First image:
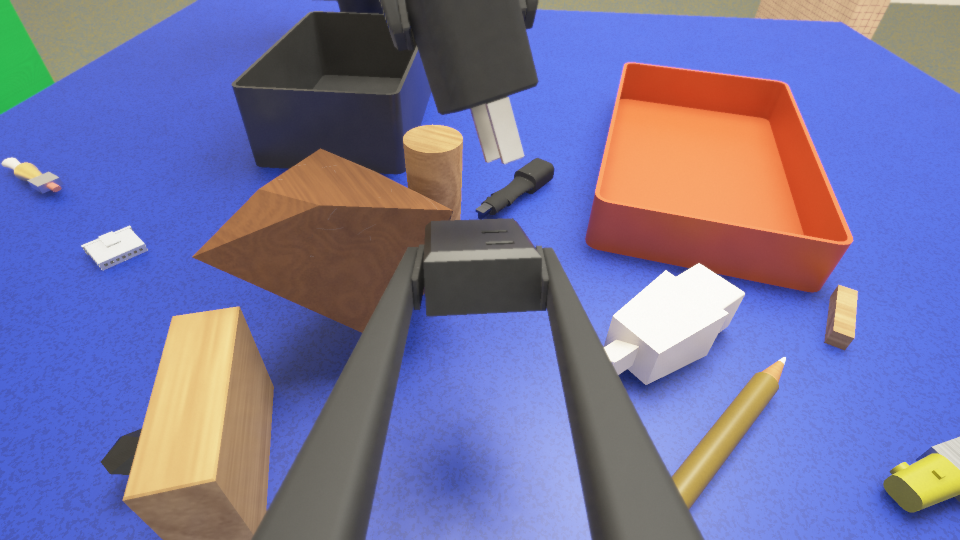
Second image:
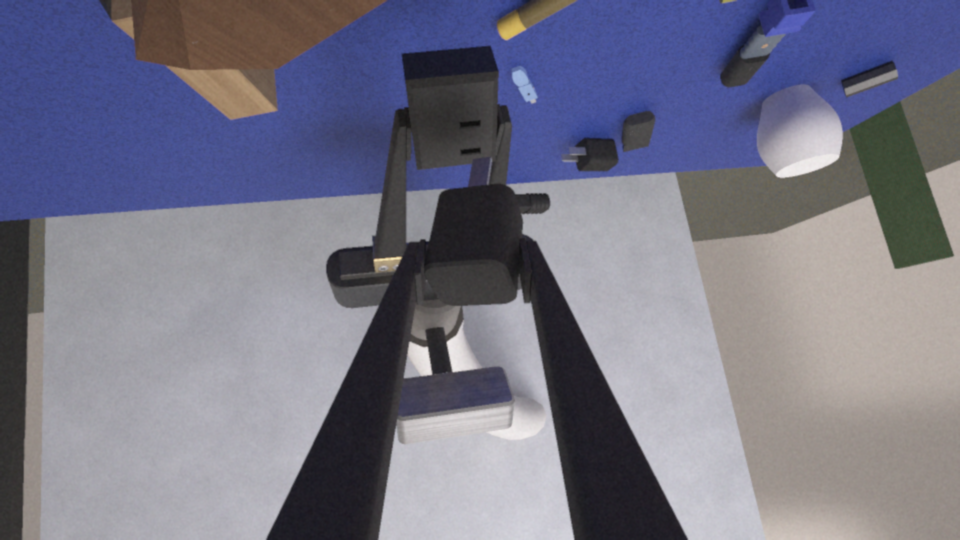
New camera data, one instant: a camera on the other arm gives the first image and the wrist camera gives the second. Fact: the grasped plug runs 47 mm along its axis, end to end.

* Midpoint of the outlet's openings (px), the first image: (497, 236)
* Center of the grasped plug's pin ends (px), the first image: (504, 160)
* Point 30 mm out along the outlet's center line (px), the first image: (496, 129)
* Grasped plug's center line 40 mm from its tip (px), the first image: (461, 8)
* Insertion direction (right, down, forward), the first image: [0.01, 0.95, 0.32]
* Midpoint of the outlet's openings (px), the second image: (470, 138)
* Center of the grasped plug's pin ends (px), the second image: (487, 172)
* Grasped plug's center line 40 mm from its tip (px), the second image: (473, 267)
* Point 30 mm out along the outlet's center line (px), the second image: (484, 197)
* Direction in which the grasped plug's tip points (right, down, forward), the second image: [0.11, -0.82, 0.57]
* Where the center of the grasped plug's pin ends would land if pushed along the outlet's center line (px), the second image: (477, 131)
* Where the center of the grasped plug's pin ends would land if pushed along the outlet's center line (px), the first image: (504, 234)
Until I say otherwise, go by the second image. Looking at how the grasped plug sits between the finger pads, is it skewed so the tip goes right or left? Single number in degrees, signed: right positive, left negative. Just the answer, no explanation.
8
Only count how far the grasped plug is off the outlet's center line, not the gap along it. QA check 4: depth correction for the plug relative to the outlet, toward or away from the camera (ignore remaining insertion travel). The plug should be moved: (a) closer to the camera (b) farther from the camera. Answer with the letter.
b
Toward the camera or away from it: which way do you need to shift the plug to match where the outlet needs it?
Away
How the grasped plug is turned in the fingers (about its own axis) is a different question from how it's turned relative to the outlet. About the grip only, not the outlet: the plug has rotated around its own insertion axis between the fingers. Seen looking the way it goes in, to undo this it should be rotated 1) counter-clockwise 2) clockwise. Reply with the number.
2
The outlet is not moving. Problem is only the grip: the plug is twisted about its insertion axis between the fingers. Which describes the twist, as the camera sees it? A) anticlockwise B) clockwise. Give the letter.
A
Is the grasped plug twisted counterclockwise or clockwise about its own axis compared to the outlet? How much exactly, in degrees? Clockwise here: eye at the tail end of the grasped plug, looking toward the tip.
Counterclockwise, 16°
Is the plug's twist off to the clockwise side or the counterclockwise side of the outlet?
counterclockwise
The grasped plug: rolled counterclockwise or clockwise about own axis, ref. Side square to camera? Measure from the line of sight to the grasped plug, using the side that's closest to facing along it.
Counterclockwise
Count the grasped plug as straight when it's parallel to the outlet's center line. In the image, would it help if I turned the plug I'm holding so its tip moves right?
No
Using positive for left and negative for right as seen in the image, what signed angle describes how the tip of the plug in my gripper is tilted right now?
-16°
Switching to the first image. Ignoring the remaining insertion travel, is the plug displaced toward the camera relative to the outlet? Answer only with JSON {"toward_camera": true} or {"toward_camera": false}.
{"toward_camera": false}
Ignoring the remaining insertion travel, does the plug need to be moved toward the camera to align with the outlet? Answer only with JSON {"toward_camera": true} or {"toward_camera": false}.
{"toward_camera": true}
